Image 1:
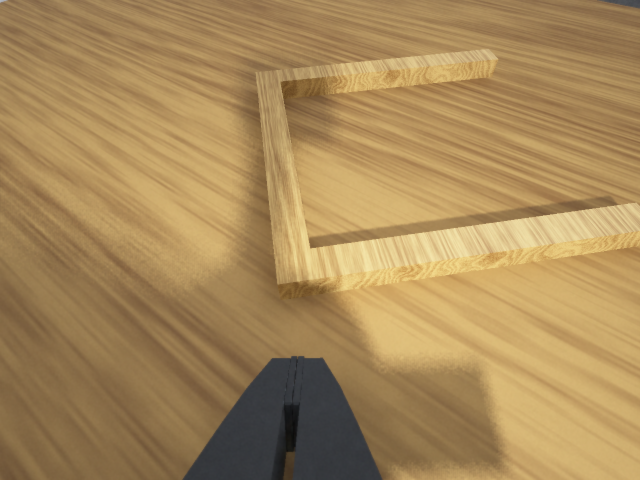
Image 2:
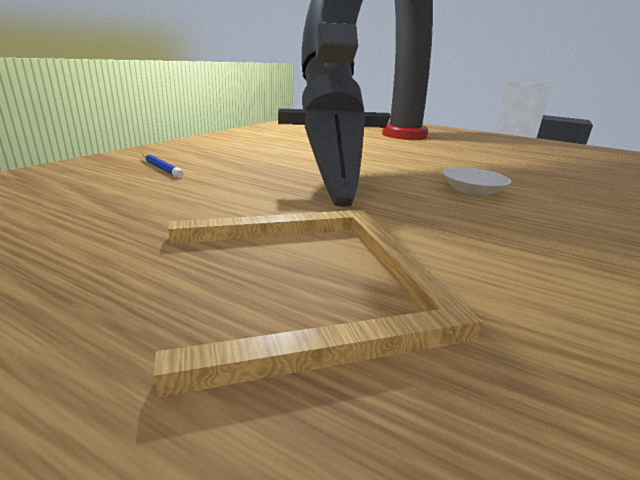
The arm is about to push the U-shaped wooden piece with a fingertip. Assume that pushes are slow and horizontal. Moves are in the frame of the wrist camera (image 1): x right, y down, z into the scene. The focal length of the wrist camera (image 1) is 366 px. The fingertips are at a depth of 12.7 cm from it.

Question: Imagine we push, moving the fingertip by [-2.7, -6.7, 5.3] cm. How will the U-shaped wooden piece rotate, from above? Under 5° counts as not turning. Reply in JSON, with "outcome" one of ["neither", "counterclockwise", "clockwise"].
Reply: {"outcome": "clockwise"}
